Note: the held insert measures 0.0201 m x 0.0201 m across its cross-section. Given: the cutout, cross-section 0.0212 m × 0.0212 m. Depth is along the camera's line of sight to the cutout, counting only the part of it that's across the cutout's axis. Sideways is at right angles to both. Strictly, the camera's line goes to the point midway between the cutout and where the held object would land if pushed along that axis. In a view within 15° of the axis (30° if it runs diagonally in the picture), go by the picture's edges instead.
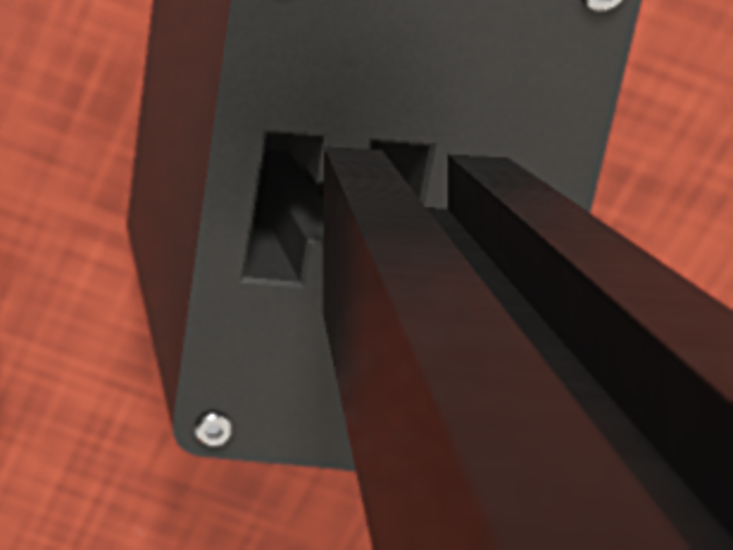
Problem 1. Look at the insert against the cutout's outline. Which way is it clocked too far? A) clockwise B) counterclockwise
B

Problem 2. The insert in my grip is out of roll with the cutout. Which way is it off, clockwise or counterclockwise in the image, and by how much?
Counterclockwise, by 5.4°.

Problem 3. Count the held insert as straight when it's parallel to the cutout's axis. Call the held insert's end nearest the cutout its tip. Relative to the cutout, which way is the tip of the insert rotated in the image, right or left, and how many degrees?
Right, 2.9 degrees

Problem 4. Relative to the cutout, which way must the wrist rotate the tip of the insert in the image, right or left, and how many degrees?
Left, 2.9 degrees

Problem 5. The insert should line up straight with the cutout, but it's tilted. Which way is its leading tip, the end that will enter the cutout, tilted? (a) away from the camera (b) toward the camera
a

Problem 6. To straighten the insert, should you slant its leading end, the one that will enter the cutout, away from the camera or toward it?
toward

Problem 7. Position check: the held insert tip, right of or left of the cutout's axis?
Right

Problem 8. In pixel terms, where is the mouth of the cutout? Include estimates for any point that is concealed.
(336, 214)

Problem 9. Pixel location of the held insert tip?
(411, 233)

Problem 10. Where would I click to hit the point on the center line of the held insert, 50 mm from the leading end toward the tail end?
(527, 417)

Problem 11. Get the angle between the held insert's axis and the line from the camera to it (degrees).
15.8°

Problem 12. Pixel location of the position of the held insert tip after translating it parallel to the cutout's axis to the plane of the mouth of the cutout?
(378, 193)
